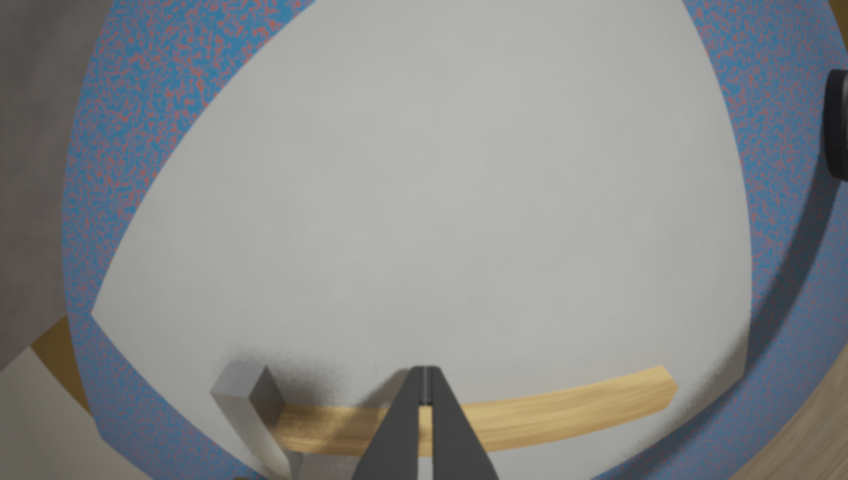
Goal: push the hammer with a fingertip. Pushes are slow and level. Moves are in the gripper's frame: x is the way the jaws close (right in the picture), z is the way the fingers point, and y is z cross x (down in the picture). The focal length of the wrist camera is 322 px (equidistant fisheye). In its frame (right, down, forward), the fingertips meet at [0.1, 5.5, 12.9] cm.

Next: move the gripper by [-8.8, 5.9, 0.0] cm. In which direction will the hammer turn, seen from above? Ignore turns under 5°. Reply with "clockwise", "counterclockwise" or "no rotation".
no rotation
